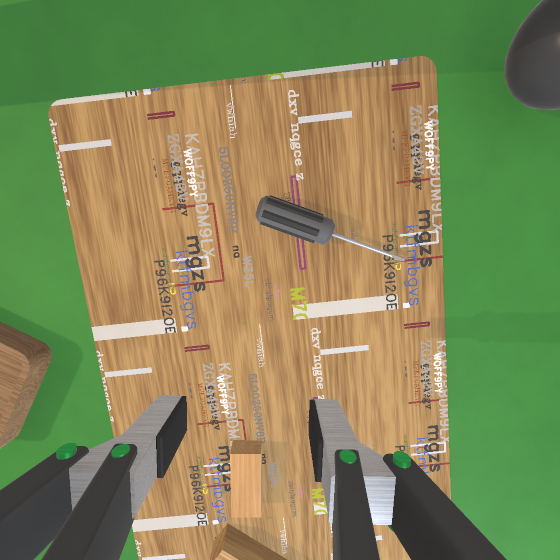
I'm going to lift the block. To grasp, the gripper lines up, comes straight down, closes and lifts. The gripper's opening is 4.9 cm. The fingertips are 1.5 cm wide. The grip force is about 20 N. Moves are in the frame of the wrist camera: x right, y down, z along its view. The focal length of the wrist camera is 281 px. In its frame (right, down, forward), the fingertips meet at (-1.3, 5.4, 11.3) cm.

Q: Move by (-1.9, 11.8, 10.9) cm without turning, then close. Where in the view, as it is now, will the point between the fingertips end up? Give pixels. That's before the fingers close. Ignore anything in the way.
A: (240, 497)

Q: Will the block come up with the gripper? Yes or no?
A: No

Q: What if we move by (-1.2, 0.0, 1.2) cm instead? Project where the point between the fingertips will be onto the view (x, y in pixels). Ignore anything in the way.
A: (224, 401)

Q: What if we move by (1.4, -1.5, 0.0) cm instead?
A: (281, 376)
